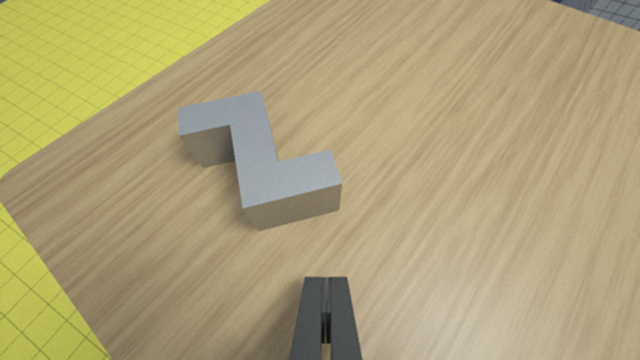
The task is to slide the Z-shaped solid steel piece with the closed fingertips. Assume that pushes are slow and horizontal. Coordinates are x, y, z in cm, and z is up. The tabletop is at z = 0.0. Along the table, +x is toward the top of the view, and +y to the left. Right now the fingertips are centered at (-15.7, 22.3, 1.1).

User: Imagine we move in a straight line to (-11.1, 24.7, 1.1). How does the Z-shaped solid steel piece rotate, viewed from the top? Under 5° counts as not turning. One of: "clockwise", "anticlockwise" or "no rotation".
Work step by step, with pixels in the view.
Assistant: The push goes from (326, 291) to (280, 201).
In the view, it goes mostly up.
The center of mass is at (259, 159). Projected to the push's height, it's at (262, 165).
The push's line passes through the center of mass.
Pushing up, through the center of mass, slides it with almost no turn.
Answer: no rotation
